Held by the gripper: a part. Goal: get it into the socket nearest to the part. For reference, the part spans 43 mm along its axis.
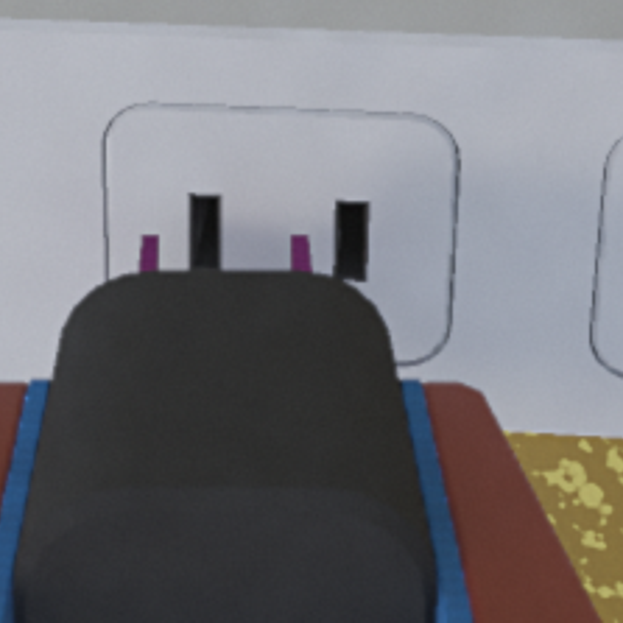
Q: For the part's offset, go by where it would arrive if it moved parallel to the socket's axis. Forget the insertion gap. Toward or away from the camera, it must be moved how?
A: Toward the camera
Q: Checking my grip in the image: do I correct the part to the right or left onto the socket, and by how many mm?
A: Right, 4.1 mm
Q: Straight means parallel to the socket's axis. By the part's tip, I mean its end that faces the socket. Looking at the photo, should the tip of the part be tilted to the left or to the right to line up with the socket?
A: To the right.
